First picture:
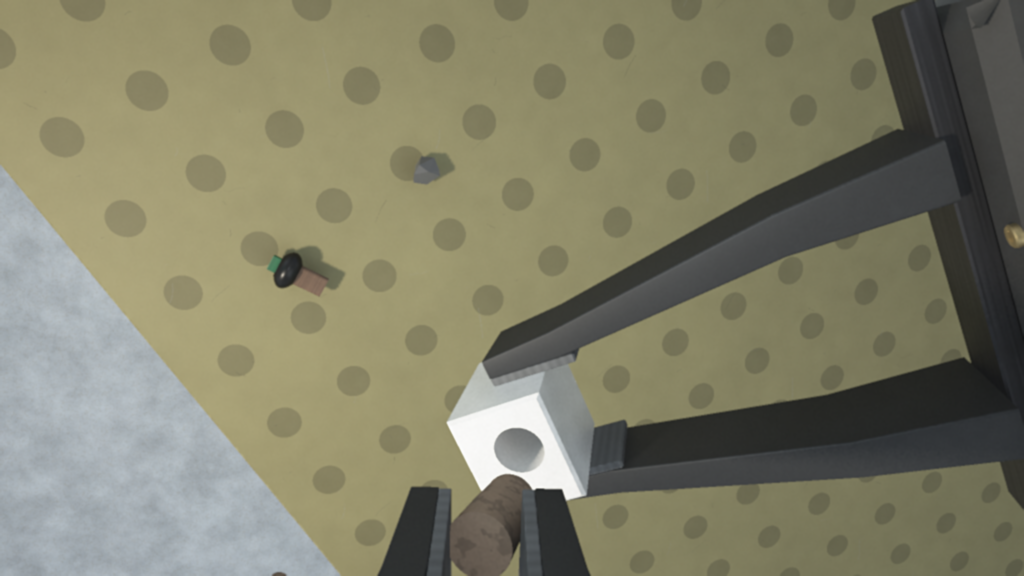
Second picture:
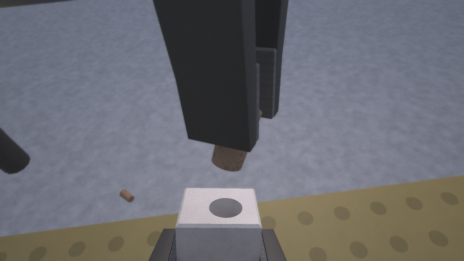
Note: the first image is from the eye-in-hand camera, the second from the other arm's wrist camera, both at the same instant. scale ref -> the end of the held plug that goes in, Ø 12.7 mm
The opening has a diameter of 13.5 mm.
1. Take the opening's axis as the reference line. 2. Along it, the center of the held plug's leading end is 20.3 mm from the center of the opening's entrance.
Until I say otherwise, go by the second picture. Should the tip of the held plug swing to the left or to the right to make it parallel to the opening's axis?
Right

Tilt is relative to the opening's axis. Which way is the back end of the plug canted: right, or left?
It's canted right.
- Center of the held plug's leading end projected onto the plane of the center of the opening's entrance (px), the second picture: [225, 209]
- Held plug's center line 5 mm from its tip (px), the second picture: [230, 151]
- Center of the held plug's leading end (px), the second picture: [226, 163]
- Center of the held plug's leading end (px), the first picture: [510, 498]
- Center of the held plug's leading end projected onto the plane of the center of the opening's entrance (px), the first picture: [525, 449]
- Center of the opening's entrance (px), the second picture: [225, 207]
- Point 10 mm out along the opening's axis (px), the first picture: [512, 473]
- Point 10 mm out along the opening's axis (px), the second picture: [226, 185]
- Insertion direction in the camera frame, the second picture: [-0.03, 0.94, 0.33]
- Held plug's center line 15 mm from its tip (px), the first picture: [490, 528]

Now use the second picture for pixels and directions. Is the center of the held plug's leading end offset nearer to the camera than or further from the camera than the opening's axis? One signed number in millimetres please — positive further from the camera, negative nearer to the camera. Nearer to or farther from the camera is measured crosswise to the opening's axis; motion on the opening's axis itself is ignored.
-1.7

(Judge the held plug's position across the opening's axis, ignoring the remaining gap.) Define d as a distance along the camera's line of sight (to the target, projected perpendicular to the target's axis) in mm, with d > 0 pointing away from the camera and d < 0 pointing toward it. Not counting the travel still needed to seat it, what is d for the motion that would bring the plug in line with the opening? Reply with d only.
1.7
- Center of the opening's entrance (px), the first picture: [519, 450]

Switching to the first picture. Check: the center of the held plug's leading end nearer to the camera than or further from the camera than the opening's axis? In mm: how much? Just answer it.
0.9 mm nearer

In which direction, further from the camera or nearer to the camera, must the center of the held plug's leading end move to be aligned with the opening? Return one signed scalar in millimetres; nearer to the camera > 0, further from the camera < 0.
-0.9

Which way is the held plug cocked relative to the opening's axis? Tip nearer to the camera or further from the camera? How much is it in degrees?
11.1° further

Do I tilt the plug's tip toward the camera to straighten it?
Yes.
